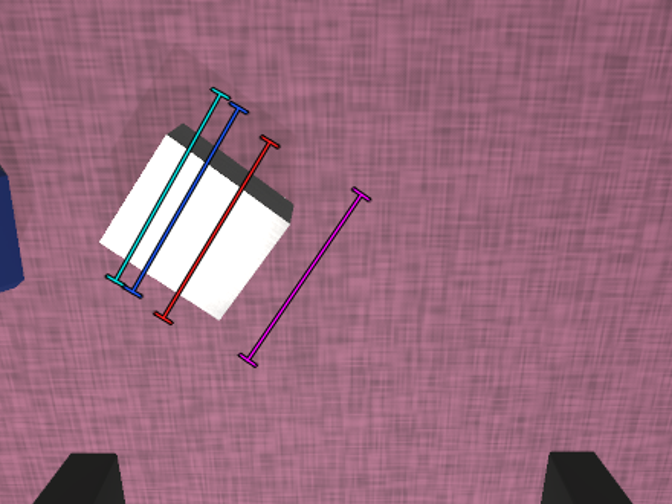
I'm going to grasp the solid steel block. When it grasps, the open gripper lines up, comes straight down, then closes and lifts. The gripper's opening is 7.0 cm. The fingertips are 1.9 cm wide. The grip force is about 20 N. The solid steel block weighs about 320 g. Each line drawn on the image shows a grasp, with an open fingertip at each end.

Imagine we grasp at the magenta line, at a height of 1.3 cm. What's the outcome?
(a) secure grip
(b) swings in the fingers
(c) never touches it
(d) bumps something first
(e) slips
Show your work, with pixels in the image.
Open fingertips: (247, 360) and (361, 194)
Way in: clear.
Between the pads: nothing. They close 0.5 cm to the side of it.
Answer: c
